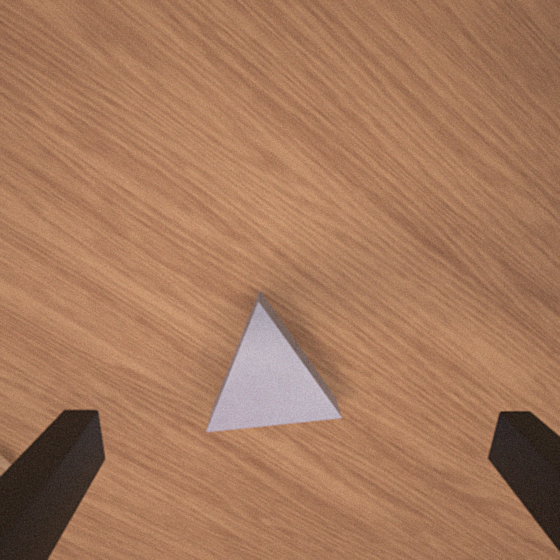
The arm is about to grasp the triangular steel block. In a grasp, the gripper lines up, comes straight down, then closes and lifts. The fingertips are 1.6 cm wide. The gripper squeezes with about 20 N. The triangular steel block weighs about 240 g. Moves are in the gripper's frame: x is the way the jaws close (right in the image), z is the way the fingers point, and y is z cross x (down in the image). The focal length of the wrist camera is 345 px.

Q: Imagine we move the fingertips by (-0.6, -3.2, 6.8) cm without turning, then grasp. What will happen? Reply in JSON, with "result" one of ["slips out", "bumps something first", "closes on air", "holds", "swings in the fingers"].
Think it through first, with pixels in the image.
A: Open fingertips: (153, 256) and (397, 260)
Their height above the table: 0.7 cm
Way in: clear.
Between the pads: nothing. They close 0.9 cm to the side of it.
Answer: {"result": "closes on air"}
